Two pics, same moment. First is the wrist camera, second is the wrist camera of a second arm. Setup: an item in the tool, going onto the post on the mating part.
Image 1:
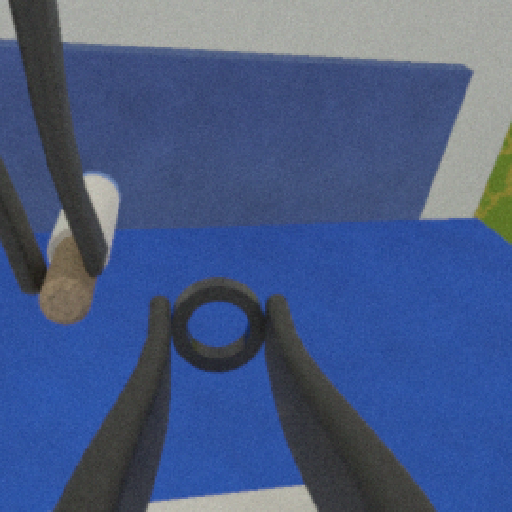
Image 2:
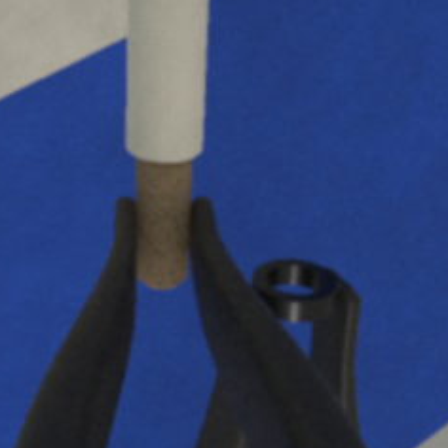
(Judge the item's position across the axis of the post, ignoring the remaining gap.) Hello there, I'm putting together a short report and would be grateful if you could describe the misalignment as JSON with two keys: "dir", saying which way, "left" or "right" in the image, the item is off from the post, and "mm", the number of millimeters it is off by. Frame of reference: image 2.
{"dir": "right", "mm": 30.1}

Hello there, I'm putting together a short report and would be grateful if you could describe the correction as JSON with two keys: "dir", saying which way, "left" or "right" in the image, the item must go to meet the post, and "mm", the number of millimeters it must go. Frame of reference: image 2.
{"dir": "left", "mm": 30.1}

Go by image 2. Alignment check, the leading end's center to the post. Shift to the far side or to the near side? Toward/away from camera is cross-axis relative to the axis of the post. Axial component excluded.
near side

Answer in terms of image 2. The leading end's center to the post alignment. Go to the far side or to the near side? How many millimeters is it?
near side, 15.3 mm
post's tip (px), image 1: (63, 305)
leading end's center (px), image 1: (217, 319)
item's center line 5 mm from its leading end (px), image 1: (218, 329)
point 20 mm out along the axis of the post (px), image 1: (52, 346)
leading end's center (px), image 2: (295, 279)
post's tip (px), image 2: (161, 280)
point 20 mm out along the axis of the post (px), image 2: (159, 356)
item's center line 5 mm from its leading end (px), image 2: (293, 297)
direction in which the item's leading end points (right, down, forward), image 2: [0.01, -0.93, -0.37]
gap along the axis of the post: 5.9 mm
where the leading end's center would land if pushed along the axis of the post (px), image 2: (297, 257)
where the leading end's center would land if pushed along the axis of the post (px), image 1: (216, 307)

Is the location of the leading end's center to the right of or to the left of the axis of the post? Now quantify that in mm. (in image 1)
right, 33.6 mm

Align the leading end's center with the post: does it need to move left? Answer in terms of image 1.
yes
